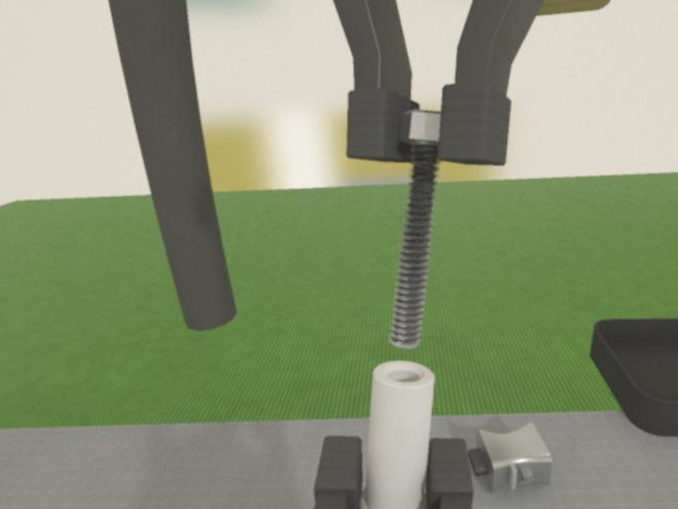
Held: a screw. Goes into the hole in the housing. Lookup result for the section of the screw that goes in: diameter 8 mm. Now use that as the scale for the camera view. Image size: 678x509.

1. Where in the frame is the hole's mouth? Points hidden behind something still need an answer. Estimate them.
(403, 372)

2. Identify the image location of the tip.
(404, 343)

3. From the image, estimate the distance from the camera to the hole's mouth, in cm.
11.2 cm

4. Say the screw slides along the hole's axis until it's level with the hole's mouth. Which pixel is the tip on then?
(401, 374)

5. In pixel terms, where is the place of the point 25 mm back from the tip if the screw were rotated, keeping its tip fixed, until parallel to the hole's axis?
(411, 245)

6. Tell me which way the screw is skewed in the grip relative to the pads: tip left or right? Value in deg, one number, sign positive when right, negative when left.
-2

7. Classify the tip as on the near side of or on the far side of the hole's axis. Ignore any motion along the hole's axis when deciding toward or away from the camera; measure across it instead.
Near side

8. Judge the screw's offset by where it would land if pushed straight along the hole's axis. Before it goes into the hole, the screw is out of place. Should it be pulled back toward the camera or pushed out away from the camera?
Pushed out

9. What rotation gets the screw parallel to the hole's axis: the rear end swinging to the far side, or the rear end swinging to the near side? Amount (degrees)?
0 degrees

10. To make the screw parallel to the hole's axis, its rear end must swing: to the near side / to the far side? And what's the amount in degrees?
0 degrees

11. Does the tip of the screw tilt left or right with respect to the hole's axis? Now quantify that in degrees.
Left, 2 degrees

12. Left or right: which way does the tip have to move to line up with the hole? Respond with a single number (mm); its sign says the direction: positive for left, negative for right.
-0.5

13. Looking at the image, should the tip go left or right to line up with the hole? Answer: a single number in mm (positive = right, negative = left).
0.5
